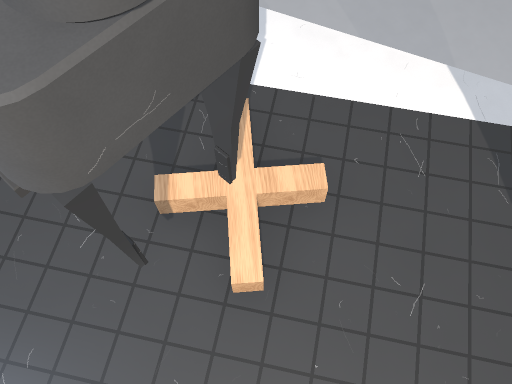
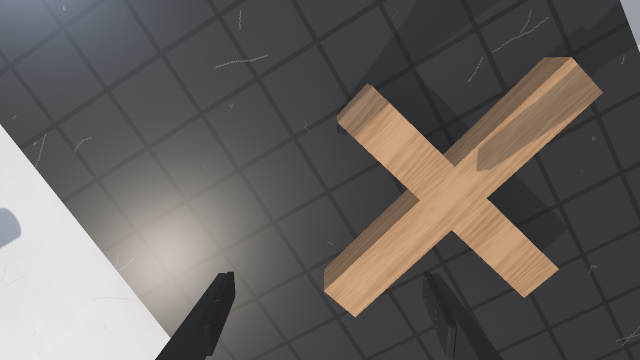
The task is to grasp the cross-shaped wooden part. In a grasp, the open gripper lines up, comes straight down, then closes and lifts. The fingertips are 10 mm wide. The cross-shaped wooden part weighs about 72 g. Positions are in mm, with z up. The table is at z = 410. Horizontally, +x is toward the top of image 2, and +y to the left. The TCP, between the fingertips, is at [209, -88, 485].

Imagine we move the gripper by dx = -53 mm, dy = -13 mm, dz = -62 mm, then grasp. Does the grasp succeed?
No
